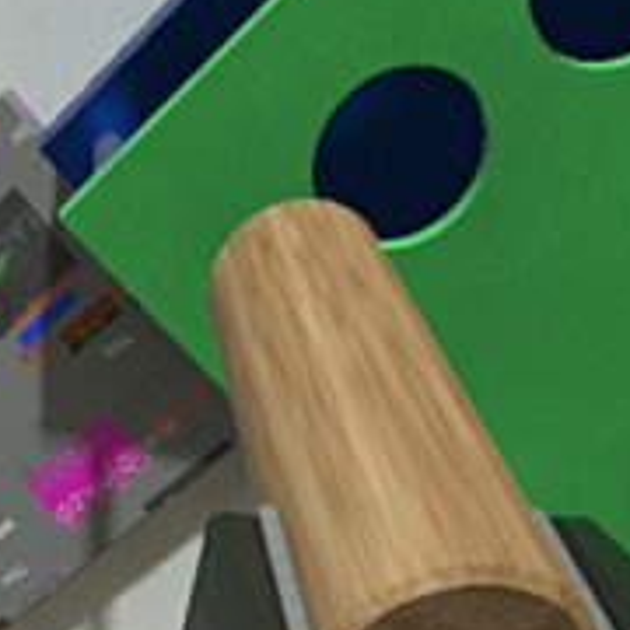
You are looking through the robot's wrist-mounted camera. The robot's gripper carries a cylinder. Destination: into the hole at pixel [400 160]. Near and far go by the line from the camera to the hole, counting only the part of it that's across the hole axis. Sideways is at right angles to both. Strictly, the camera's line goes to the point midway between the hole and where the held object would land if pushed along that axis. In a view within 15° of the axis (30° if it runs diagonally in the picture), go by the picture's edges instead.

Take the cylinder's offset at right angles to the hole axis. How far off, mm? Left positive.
18 mm

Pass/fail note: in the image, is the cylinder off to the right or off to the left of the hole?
Off to the left

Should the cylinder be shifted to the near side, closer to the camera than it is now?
Yes

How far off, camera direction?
2 mm too far from the camera.

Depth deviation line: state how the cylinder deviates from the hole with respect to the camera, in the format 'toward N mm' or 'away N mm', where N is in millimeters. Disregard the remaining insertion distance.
away 2 mm
